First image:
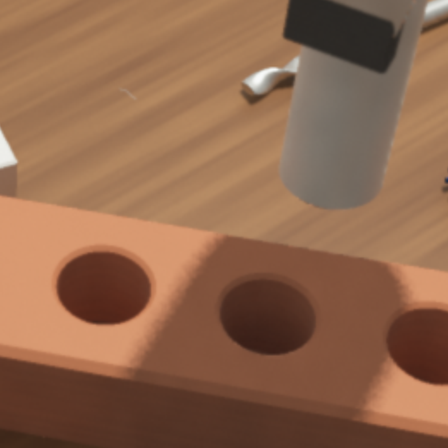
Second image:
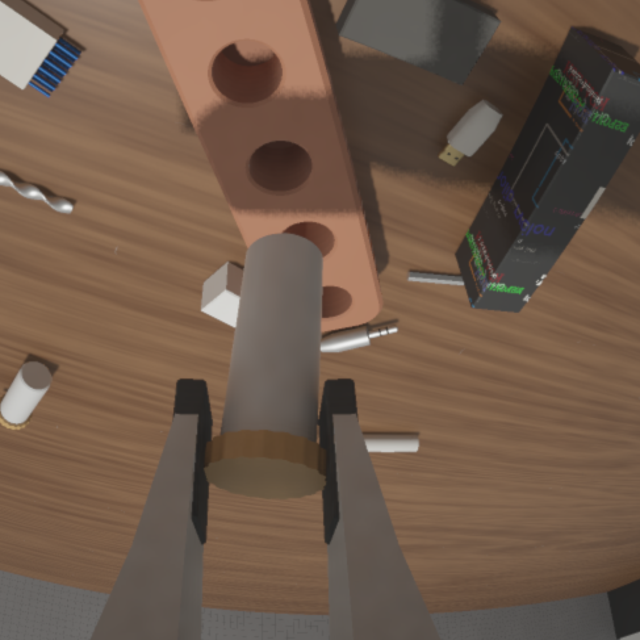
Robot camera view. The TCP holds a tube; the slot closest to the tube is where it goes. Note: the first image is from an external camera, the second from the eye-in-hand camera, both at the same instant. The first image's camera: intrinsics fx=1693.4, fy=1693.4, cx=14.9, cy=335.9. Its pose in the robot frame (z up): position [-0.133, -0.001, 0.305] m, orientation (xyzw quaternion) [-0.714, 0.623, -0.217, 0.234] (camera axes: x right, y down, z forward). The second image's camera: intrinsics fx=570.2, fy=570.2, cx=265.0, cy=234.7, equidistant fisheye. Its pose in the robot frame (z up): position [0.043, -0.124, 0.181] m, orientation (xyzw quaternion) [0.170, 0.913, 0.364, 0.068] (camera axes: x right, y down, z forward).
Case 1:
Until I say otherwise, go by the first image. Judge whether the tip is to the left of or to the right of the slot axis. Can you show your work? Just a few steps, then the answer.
Tip at (330, 178), slot at (268, 313)
Gap along the axis ≈ 41.7 mm
Pushed straight in, it lands at (293, 324)
Its miss has a component of 27.4 px to the right
Scale that way ≈ 5.22 px/mm
Offset = 27.4 / 5.22 = 5.2 mm
Final answer: right
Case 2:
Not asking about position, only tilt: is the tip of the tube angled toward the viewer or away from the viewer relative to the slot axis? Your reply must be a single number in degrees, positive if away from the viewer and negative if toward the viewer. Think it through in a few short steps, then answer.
Tip at (330, 178)
20 mm back along its center line: (349, 88)
If it were straight, that would be at (350, 95)
The difference has a component of 7.9 px away from the viewer
At about 4.23 px/mm, that's 7.9 / 4.23 = 1.9 mm
Its back end leans asin(1.9 / 20) = 5° that way, so its tip points toward the viewer
Final answer: -5
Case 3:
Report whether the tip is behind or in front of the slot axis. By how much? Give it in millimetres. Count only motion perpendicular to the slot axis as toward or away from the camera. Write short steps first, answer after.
The first image: tip at (330, 178), slot at (268, 313)
The second image: tip at (284, 257), slot at (280, 168)
Let g be the gap along the axis, d the offset away from the first image's camera, and s the offset to the right in the first image
s ≈ 5.3 mm
In the first image it looks 25.2 mm out along the axis: 0.63 g + 0.78 d - 0.01 s = 25.2
In the second image it looks 0.3 mm across the axis (right is positive): -0.98 d - 0.18 s = 0.3
Solving: g = 41.7 mm, d = -1.3 mm
Final answer: 1.3 mm in front
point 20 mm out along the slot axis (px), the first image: (283, 247)
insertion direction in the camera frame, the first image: [-0.02, 0.60, 0.80]
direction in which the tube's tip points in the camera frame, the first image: [-0.02, 0.68, 0.74]
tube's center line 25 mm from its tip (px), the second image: (276, 347)
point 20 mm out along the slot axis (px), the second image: (281, 213)
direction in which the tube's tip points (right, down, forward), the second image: [0.09, -0.71, 0.70]
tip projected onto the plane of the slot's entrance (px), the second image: (280, 153)
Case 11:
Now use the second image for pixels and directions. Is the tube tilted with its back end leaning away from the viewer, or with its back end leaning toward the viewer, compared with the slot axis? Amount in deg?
2° away
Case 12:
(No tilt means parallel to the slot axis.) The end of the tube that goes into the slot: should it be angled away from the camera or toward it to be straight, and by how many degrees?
Away from the camera, 2°
